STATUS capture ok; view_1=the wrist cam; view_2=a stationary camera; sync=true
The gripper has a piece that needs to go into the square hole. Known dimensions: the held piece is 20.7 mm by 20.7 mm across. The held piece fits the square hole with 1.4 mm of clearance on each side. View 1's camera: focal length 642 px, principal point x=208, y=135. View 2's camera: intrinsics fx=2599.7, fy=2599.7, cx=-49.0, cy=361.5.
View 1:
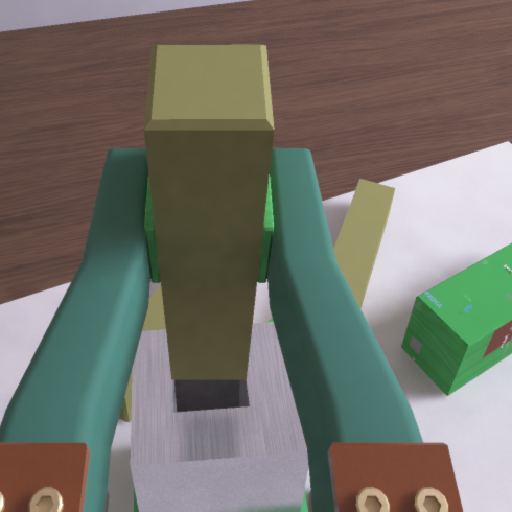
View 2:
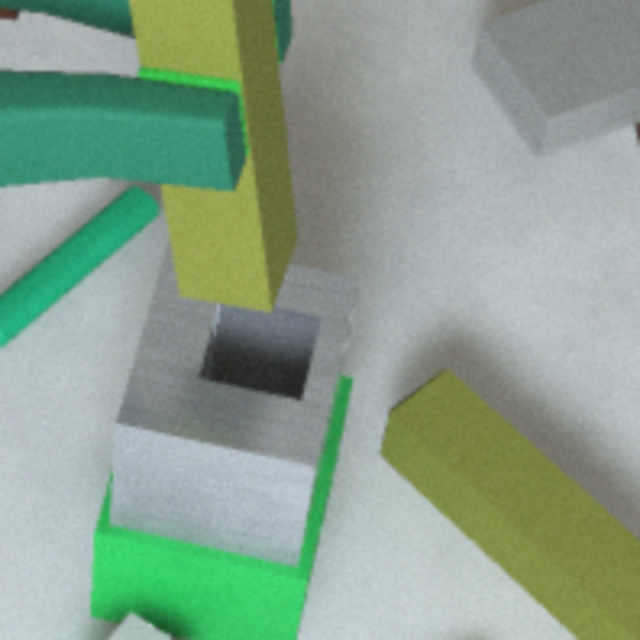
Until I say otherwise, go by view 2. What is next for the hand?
Swing the piece's upper end 9° right, pivoting on its lower end. Roll it 4° counterclockwise, as seen from its upper end. Shift the piece 7 mm right. Then push it straight in.
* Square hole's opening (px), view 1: x=208, y=374
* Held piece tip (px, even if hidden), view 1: x=208, y=345
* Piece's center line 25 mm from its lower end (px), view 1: x=208, y=304
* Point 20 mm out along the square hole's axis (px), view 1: x=208, y=338
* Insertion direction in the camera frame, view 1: [0.01, 0.78, 0.62]
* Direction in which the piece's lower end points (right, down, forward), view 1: [0.00, 0.67, 0.74]
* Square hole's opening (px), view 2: x=260, y=347
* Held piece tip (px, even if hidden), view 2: x=239, y=270
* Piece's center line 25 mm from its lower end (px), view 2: x=229, y=197
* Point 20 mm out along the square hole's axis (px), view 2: x=268, y=296
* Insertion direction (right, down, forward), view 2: [0.02, 0.56, 0.83]
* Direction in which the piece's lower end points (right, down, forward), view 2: [0.17, 0.59, 0.79]
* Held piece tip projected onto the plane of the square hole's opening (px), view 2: x=230, y=340
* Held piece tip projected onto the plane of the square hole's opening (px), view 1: x=210, y=394
